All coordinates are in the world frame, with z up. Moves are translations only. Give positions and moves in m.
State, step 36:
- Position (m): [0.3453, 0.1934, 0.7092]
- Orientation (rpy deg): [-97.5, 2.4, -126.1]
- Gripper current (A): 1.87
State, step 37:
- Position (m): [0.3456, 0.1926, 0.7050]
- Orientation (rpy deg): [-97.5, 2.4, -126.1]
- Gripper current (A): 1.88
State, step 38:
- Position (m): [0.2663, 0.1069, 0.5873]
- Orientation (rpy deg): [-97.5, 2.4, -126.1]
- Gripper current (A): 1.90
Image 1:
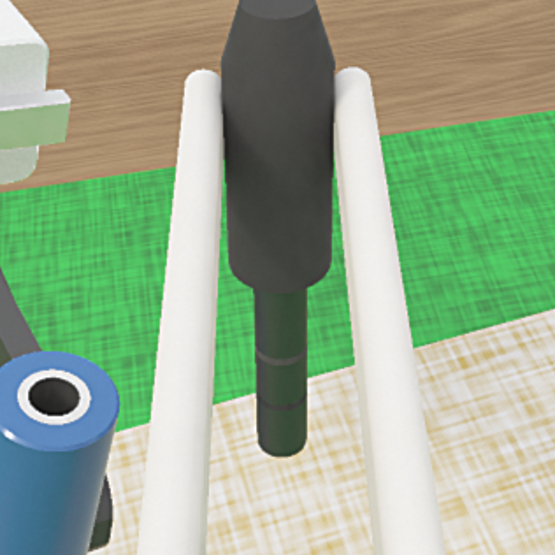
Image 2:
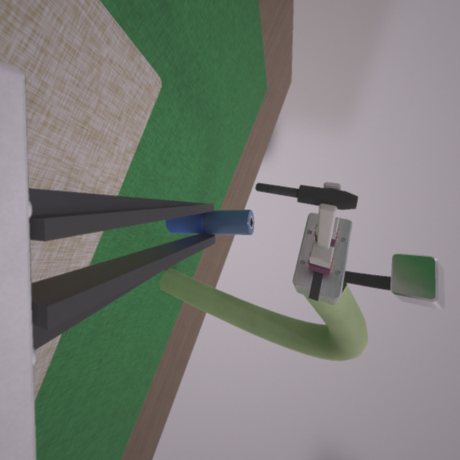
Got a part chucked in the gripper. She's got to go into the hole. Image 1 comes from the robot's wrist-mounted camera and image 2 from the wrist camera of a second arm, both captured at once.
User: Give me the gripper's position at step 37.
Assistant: [0.3456, 0.1926, 0.7050]
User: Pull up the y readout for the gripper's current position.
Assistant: 0.1069 m
